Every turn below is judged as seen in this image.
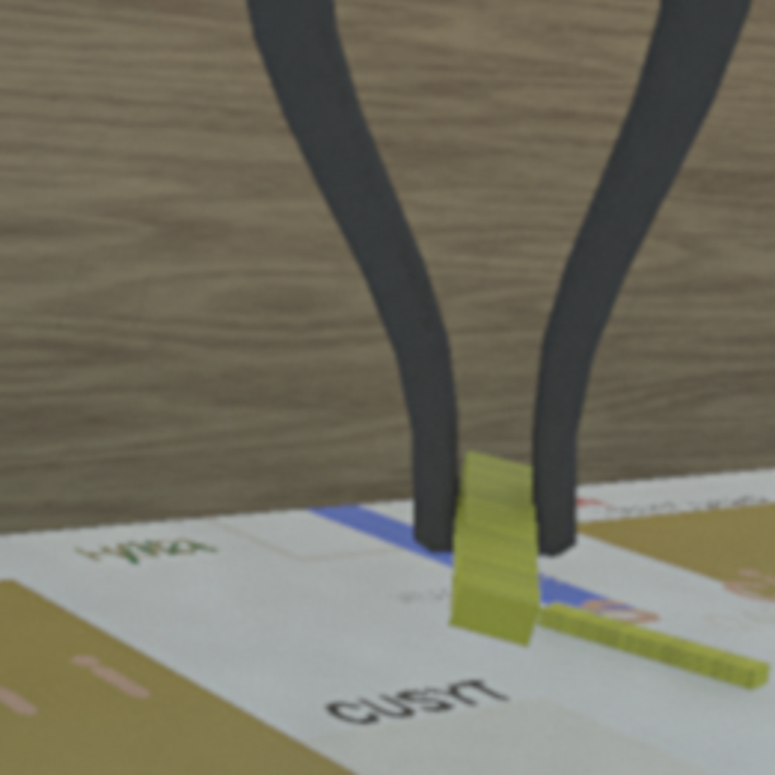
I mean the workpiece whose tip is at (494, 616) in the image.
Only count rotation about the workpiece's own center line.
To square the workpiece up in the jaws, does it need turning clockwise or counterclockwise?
counterclockwise
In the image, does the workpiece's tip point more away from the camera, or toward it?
toward
